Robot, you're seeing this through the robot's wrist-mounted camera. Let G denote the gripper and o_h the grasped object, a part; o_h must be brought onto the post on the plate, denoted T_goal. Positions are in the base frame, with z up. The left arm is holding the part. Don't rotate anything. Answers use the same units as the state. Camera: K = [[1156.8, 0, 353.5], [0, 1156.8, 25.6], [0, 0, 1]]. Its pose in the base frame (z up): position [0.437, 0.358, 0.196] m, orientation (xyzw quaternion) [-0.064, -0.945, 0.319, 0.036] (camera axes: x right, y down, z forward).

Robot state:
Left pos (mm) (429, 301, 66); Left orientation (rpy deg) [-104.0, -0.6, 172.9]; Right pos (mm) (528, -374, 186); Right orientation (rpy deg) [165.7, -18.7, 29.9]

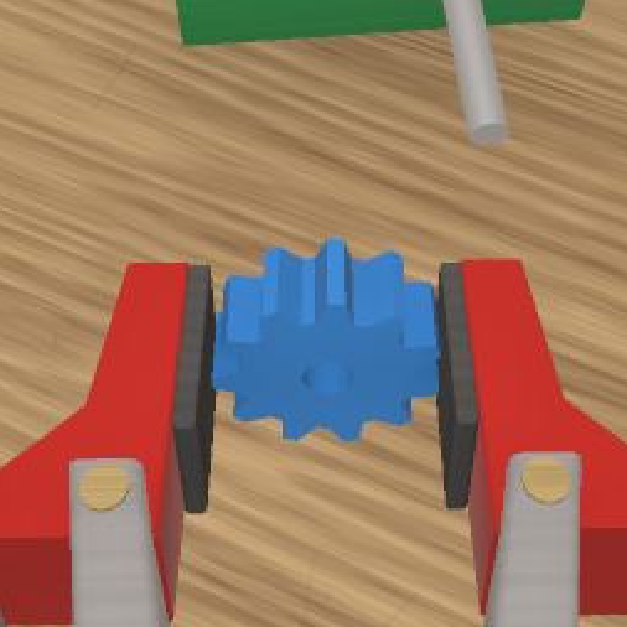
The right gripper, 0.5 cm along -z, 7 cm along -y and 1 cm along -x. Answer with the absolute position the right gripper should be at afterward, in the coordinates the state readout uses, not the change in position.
(518, -444, 181)
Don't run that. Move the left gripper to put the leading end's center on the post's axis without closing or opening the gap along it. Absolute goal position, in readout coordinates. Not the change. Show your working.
Now at (429, 301, 66)
Move by (-24, 1, 0)
x: 429 - 24 = 405
y: 301 + 1 = 302
z: 66 + 0 = 66
Final answer: (405, 302, 66)
